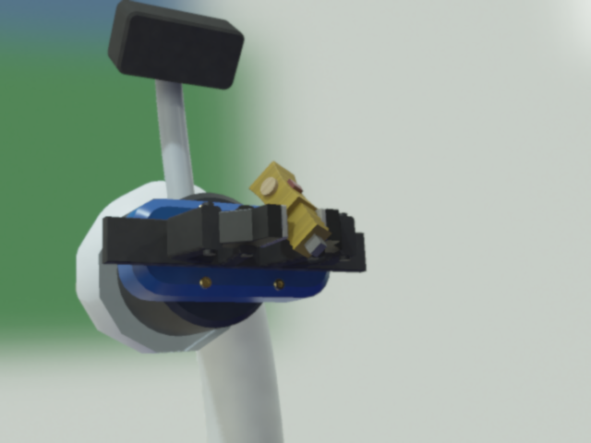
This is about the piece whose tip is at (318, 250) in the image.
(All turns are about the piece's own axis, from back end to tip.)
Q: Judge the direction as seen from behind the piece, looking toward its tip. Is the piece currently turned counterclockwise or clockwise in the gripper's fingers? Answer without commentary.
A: Counterclockwise
